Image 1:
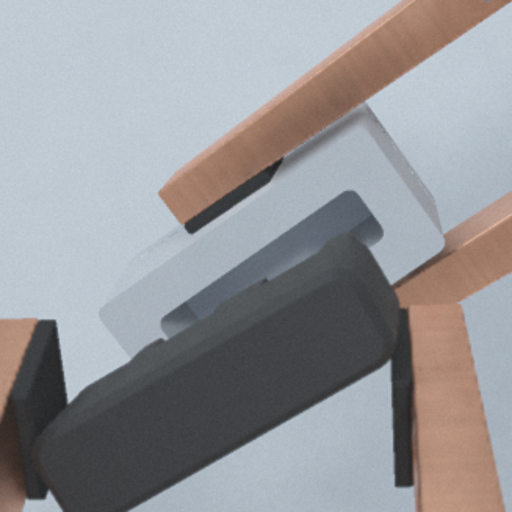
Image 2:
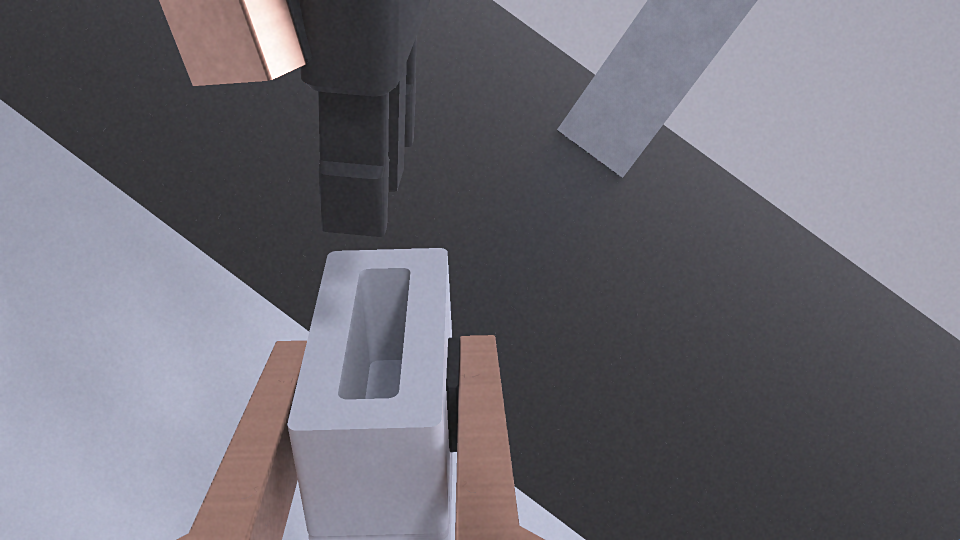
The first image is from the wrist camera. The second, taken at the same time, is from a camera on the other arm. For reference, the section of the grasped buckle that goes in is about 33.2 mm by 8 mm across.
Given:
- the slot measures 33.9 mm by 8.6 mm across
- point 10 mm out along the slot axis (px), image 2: (371, 273)
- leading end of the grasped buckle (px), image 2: (372, 180)
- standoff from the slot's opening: 26.1 mm
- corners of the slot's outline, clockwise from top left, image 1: (155, 321), (352, 185), (388, 235), (192, 369)
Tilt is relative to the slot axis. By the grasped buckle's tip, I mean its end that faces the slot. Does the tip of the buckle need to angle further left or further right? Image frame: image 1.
Further left
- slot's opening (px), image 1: (271, 278)
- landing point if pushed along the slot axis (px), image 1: (272, 264)
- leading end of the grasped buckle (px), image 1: (260, 317)
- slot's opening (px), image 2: (377, 327)
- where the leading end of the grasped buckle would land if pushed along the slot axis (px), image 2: (387, 332)
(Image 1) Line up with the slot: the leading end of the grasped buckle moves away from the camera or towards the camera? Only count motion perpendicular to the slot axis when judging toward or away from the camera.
away
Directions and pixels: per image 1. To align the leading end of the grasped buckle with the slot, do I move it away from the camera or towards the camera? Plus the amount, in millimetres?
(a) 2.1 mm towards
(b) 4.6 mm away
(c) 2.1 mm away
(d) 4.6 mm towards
c
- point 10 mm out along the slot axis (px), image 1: (267, 298)
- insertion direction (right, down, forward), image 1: [-0.03, -0.21, 0.98]
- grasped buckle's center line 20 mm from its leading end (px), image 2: (372, 40)
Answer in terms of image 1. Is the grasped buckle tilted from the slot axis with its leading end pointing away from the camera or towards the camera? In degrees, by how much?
away, 3°
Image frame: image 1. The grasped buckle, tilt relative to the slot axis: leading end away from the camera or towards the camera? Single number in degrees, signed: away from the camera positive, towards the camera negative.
3
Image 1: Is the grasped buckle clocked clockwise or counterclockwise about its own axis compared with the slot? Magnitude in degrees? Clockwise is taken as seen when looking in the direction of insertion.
clockwise, 5°
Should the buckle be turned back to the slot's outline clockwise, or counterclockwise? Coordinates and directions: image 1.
counterclockwise
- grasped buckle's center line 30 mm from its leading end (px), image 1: (224, 378)
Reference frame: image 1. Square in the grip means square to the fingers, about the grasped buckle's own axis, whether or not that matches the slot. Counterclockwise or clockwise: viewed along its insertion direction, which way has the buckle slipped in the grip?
It has slipped counterclockwise in the grip.
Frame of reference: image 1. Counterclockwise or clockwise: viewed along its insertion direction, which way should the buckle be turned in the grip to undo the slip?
It should be turned clockwise in the grip.
